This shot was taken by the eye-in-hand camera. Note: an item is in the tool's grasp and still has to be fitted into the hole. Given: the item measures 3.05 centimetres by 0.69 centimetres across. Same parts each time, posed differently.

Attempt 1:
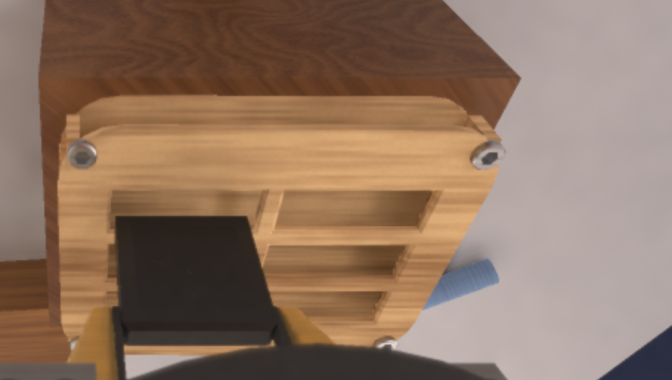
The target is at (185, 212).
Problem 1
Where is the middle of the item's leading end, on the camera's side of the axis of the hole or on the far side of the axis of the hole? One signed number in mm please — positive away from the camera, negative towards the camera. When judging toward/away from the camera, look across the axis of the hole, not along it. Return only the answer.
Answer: +2
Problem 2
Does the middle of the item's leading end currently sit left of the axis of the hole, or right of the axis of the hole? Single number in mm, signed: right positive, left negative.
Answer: -2
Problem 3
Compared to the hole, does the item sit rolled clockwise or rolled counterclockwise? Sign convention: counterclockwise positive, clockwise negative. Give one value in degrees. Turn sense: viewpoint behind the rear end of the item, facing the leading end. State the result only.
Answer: 0
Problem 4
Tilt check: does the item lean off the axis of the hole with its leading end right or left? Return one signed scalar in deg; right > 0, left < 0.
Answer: 0
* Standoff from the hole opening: 1 mm

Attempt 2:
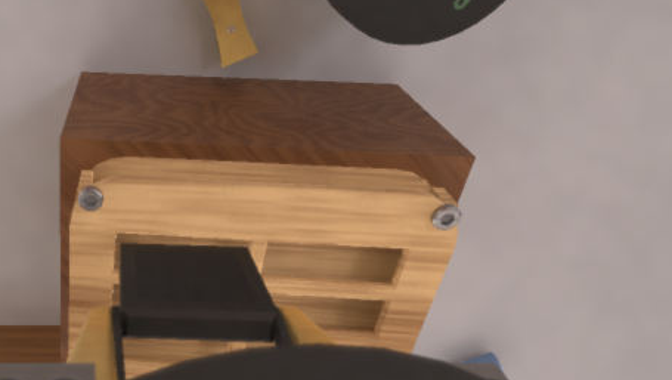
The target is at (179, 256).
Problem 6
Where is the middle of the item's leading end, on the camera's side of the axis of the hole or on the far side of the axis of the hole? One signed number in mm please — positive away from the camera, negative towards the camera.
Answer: -7
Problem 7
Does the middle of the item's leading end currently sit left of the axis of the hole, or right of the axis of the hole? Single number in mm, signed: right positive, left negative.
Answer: 0
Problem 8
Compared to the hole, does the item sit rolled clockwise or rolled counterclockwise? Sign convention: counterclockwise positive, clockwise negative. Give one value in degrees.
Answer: +1
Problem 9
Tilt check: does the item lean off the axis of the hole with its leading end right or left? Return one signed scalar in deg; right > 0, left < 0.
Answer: -3
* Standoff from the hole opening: 12 mm

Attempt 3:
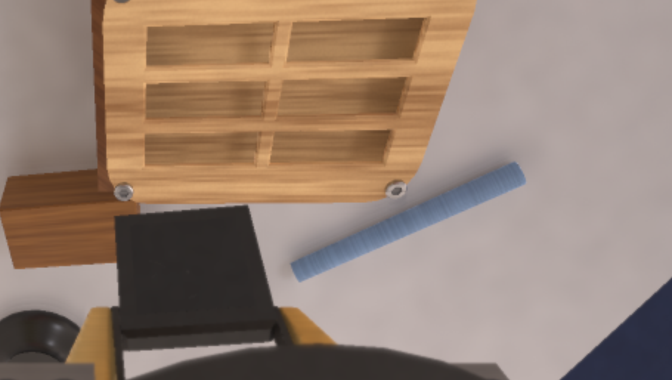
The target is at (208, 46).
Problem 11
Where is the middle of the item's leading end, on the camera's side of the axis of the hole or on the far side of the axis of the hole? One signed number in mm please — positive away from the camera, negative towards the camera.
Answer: +15
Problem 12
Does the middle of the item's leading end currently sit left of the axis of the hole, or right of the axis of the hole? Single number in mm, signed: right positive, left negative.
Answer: -12
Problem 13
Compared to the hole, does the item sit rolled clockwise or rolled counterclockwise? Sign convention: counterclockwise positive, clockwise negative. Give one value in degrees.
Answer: +3
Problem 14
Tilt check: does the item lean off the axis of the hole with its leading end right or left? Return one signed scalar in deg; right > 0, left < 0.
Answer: -3
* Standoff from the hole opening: 60 mm

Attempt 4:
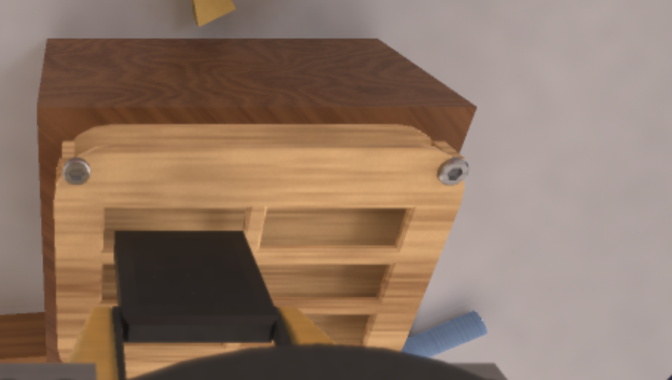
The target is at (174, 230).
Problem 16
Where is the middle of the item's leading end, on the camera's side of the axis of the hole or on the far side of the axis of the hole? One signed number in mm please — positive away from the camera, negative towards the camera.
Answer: 0
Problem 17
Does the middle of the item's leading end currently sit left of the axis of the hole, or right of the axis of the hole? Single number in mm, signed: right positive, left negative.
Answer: 0
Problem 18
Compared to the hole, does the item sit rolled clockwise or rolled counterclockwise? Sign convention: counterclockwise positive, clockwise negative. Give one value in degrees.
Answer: 0
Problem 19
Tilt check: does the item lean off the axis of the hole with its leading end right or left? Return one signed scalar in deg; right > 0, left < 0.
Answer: 0
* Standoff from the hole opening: 5 mm

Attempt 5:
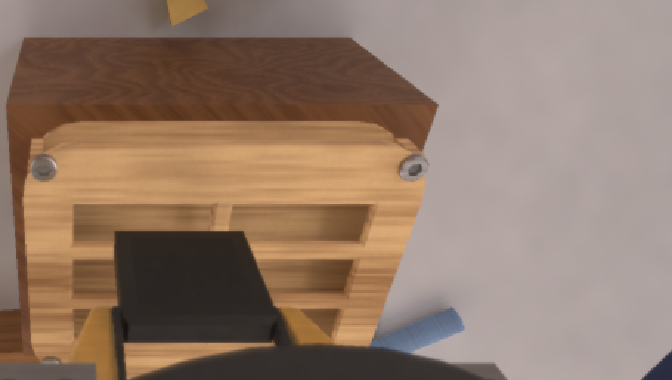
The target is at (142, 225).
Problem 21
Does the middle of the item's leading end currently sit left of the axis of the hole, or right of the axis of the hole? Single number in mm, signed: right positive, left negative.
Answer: +8
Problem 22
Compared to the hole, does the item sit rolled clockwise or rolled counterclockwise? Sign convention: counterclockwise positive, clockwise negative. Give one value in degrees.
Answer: 0
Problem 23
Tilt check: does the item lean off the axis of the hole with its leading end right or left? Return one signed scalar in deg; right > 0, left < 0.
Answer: 0
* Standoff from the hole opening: 8 mm

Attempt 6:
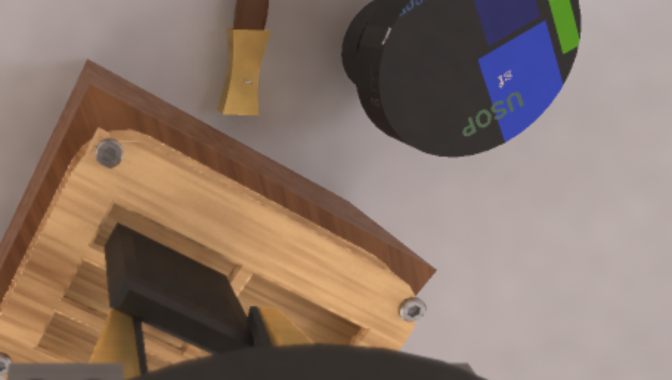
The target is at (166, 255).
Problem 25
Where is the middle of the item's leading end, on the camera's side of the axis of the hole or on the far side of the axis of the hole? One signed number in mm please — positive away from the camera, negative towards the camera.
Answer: +1
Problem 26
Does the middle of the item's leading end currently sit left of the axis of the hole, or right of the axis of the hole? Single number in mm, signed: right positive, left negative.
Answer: -1
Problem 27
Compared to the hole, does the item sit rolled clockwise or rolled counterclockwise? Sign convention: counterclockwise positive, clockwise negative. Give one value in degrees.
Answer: 0
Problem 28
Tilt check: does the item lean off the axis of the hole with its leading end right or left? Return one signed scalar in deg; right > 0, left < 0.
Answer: 0
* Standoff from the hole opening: 0 mm

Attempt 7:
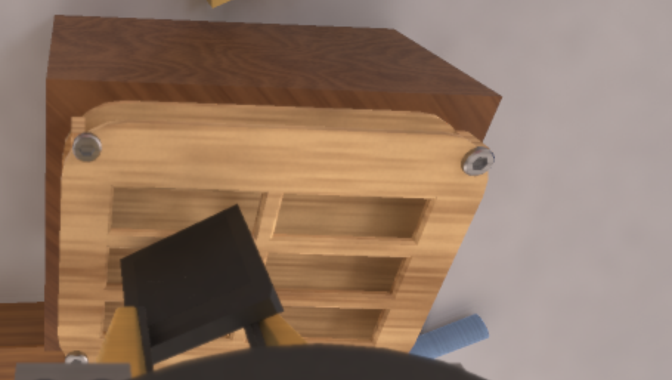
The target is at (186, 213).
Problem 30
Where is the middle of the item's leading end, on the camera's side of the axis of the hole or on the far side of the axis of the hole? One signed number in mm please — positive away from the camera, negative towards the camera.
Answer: +6
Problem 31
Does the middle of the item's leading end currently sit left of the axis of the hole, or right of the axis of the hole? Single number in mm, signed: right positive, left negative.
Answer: -3
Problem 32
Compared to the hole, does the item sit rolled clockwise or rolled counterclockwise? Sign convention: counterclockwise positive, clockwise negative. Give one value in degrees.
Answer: +32
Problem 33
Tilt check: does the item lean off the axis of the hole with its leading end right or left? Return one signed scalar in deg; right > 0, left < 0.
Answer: 0
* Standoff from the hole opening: 1 mm

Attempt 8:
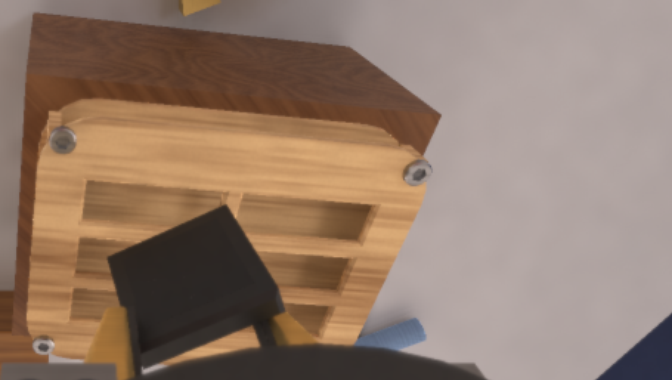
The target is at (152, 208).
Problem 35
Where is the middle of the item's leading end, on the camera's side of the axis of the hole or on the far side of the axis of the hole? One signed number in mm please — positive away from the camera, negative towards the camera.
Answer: +3
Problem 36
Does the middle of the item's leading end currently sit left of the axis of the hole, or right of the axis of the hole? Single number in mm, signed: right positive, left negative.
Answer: +2
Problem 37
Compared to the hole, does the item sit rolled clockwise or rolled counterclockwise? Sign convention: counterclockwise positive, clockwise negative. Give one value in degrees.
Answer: +30
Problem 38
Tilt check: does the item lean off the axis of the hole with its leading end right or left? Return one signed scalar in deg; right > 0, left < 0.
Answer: -5
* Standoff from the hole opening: 11 mm
